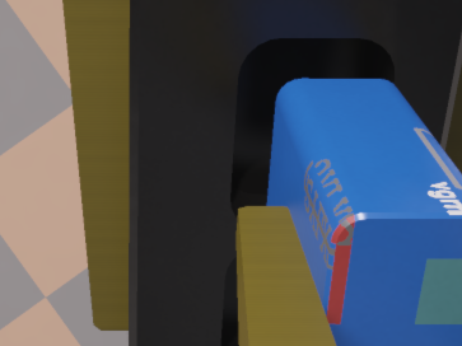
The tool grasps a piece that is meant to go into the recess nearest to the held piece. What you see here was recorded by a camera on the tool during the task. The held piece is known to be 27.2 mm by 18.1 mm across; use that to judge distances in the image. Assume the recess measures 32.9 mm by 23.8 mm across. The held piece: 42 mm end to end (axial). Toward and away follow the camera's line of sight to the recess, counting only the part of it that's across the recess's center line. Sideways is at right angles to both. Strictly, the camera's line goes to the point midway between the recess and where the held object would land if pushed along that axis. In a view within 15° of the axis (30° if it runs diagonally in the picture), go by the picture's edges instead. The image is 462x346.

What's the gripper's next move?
It's lined up and straight, so guide it straight in.

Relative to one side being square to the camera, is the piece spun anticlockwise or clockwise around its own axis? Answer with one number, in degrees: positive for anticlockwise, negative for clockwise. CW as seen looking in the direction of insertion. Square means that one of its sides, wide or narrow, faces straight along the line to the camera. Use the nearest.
-28

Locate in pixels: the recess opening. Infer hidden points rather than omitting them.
[309, 140]

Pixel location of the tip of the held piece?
[329, 164]

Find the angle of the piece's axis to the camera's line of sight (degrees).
27

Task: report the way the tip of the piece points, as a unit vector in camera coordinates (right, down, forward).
[0.00, -0.49, 0.87]

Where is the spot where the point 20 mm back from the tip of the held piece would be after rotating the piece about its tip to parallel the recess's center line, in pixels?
[358, 228]

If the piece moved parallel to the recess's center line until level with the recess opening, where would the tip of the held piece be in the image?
[321, 145]
